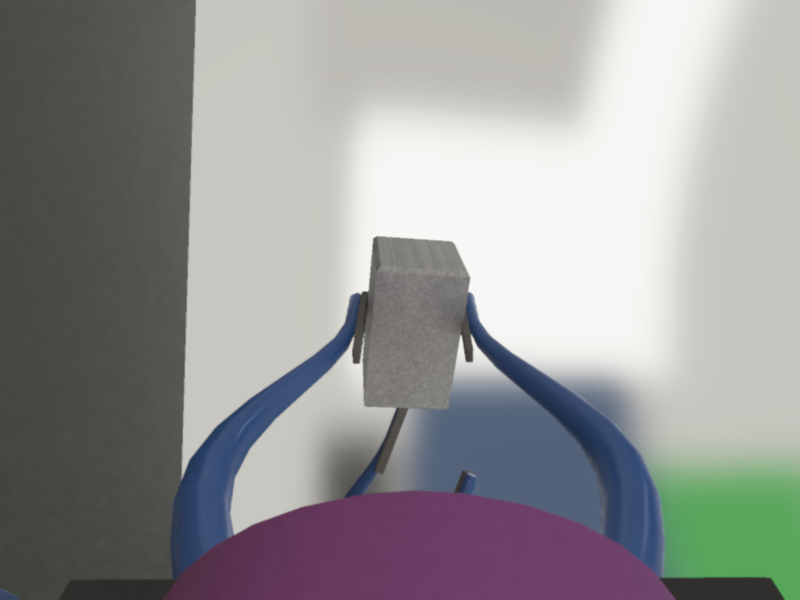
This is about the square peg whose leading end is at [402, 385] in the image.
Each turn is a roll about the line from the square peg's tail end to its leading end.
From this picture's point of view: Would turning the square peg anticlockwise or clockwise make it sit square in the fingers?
Clockwise
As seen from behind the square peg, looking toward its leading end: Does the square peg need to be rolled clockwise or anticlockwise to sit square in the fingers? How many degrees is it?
5° clockwise
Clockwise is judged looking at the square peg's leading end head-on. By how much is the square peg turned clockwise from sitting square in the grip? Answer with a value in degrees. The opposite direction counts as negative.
5
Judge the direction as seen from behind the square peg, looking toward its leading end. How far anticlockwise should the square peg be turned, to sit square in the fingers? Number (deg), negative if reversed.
-5
